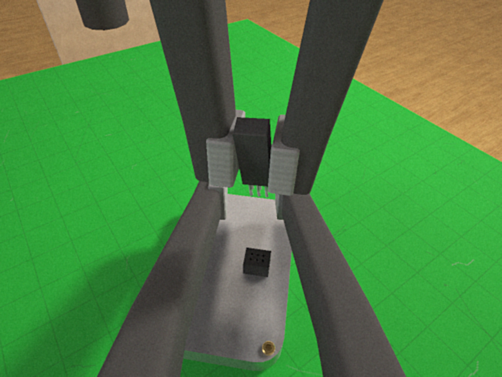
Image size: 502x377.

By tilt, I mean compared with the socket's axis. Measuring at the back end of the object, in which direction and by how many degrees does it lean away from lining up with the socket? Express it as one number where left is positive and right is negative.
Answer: +5°
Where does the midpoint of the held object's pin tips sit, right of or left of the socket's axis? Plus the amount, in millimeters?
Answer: left, 0.3 mm
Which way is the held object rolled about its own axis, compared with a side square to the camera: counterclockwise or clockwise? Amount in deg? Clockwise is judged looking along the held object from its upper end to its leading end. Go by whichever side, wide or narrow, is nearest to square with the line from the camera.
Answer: clockwise, 14°
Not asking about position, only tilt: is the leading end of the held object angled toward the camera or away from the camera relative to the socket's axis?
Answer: away
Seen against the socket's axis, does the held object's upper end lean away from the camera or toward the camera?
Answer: toward
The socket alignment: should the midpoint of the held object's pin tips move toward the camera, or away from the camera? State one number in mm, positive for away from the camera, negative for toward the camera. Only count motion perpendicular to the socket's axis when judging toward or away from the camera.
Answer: 4.5
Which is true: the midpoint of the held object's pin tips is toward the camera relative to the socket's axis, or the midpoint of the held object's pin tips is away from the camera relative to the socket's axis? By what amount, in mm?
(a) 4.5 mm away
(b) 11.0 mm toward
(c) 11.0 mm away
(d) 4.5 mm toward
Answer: d
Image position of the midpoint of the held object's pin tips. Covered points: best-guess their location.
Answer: (259, 192)
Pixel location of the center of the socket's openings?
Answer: (257, 257)
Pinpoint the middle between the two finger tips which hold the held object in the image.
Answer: (255, 171)
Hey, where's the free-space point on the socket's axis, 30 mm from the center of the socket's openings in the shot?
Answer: (259, 212)
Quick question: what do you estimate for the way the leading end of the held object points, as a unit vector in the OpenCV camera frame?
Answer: [0.09, 0.56, 0.83]
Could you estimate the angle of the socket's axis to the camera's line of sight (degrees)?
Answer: 32°
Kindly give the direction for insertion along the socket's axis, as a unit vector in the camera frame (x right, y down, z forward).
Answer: [-0.02, 0.69, 0.72]
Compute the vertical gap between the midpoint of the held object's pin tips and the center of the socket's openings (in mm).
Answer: 45.8 mm
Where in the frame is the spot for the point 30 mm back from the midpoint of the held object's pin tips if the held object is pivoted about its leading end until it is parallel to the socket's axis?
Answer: (263, 113)
